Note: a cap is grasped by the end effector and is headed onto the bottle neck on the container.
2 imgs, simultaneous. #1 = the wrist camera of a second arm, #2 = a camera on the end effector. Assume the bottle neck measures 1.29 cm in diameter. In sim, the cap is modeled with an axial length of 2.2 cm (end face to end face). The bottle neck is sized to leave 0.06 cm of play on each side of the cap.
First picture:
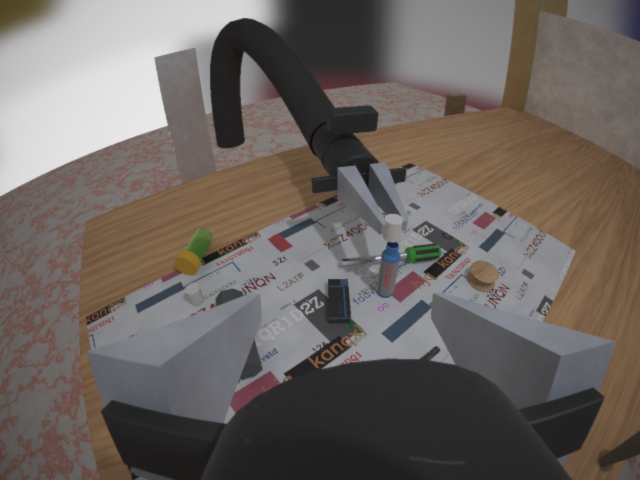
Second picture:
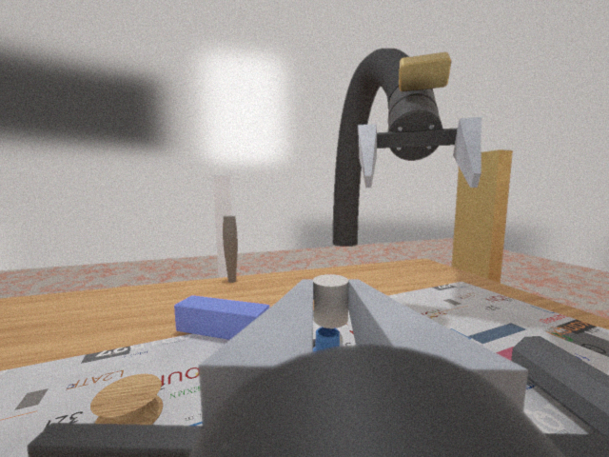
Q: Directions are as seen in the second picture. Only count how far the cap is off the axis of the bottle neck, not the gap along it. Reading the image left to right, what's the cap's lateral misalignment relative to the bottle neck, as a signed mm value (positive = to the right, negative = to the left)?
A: +1.6 mm
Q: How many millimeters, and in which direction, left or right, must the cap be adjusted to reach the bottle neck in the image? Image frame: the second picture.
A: 1.6 mm, left
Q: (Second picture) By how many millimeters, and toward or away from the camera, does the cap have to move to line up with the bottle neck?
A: 2.8 mm away from the camera.
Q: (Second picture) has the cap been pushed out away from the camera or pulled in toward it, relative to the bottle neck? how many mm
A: pulled in toward the camera, 2.8 mm
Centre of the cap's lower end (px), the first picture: (391,236)
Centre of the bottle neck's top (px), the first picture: (392,244)
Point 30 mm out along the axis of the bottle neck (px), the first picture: (396,220)
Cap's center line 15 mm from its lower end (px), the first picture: (393,224)
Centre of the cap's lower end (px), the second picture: (330,319)
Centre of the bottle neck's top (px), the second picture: (327,331)
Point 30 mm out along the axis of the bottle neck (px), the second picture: (327,277)
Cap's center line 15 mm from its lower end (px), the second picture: (330,292)
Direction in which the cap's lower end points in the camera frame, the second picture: [0.02, 0.99, 0.15]
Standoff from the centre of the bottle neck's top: 8.1 mm
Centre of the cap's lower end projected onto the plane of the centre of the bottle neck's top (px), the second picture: (330,334)
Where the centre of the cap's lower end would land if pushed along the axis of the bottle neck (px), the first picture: (390,243)
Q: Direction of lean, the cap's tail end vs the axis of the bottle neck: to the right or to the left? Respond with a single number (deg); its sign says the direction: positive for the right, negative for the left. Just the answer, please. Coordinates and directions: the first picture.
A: 0
